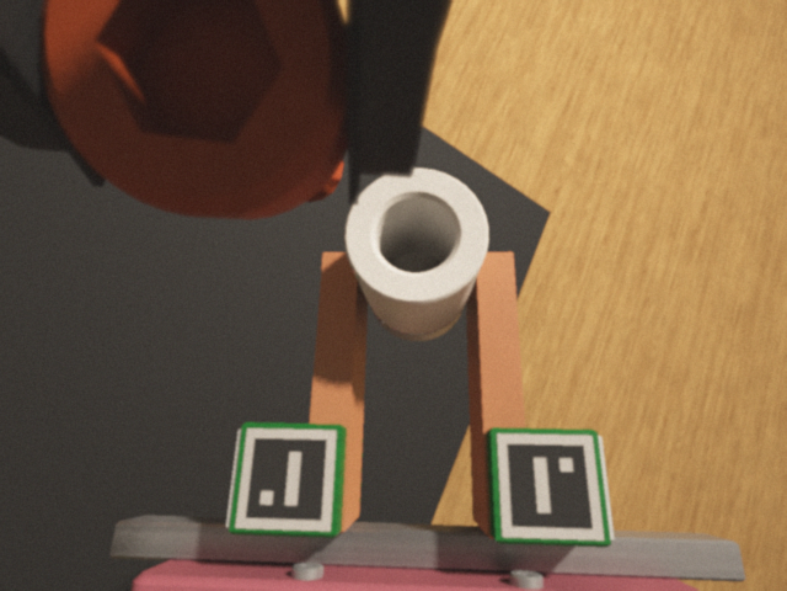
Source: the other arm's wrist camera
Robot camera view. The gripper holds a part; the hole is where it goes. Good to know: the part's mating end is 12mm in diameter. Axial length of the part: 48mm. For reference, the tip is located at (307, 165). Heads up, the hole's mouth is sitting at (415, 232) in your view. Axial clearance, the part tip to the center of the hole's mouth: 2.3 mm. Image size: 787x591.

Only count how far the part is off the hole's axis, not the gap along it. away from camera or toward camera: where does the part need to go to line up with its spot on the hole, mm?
toward camera, 15.4 mm
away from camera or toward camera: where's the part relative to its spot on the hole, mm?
away from camera, 15.4 mm
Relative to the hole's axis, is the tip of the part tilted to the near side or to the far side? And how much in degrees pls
Far side, 24 deg
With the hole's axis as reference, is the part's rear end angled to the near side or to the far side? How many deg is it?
Near side, 24 deg
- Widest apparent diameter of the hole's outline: 82 px
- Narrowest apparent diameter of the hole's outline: 76 px
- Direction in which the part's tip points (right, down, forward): [-0.04, -0.17, 0.99]
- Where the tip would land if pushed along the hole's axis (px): (310, 172)
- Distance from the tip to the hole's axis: 20.8 mm
